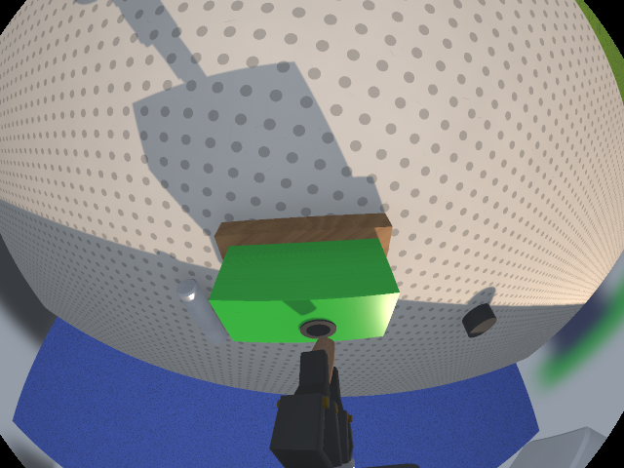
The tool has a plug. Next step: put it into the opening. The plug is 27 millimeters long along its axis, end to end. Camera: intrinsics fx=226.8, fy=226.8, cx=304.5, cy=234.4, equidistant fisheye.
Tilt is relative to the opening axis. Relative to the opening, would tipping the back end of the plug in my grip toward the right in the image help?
Yes
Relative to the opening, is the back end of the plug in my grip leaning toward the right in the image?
No
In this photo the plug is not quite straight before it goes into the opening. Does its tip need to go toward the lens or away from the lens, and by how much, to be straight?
Toward the lens, 17°
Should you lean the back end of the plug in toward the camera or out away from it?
away
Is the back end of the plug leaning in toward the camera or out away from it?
toward
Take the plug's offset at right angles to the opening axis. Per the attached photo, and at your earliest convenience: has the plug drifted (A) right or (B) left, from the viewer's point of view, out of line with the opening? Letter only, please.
A
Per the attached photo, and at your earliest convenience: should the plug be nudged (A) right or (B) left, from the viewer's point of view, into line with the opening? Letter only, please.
B
